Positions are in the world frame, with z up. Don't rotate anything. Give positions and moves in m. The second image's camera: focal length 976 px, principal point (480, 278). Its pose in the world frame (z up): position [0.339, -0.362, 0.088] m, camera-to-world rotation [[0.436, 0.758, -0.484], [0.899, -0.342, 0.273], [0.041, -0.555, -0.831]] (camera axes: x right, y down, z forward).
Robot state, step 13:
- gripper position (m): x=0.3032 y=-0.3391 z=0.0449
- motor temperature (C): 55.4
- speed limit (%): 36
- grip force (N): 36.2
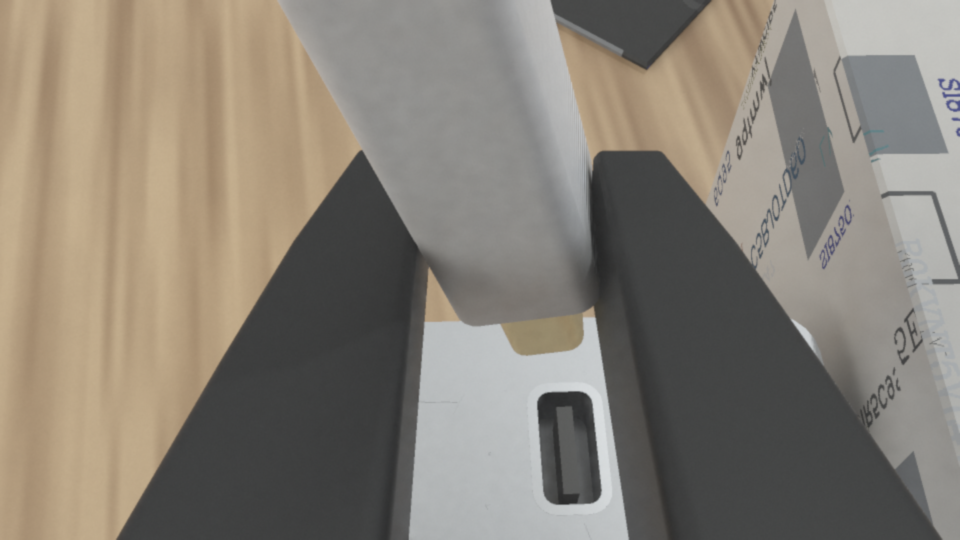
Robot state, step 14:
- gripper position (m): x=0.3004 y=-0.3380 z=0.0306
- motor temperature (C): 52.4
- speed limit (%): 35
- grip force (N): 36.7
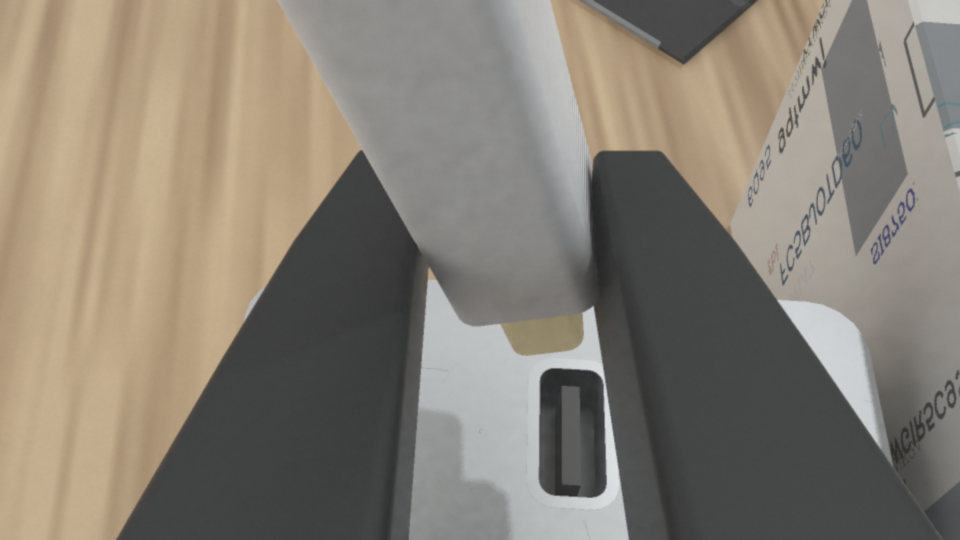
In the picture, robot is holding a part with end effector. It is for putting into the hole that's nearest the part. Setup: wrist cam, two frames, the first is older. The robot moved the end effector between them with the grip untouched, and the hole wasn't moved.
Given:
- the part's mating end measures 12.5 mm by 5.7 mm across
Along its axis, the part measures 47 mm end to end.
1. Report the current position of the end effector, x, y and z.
x=0.3004 y=-0.3380 z=0.0306

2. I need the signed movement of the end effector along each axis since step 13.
x=-0.0028 y=0.0011 z=-0.0143

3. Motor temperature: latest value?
52.4 C
